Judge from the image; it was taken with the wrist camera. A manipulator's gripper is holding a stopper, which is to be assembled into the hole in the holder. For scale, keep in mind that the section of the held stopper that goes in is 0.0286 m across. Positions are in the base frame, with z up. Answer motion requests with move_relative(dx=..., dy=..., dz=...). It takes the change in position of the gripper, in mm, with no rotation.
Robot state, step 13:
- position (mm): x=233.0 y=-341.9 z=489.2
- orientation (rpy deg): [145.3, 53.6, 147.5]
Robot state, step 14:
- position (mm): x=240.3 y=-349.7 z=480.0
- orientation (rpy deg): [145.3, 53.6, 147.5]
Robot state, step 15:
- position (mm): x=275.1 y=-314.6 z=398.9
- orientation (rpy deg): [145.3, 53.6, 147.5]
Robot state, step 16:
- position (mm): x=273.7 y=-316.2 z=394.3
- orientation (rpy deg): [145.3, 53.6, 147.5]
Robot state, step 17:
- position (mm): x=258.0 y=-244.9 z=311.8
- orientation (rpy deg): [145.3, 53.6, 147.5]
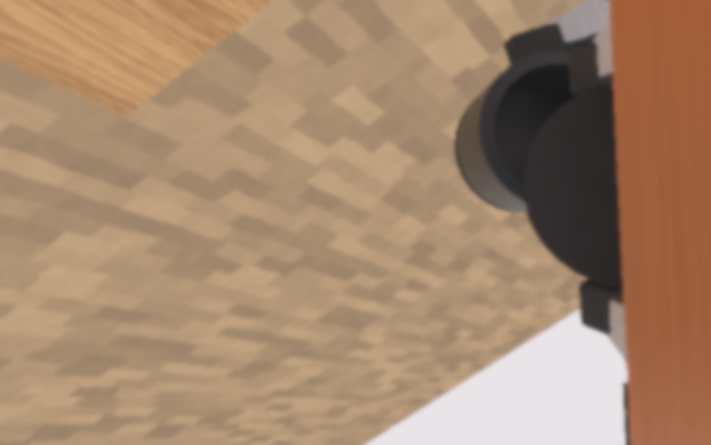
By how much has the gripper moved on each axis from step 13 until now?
x=25.0 y=97.0 z=-177.4
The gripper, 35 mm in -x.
move_relative(dx=-35.0, dy=0.0, dz=0.0)
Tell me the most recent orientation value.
[145.3, 53.6, 147.5]
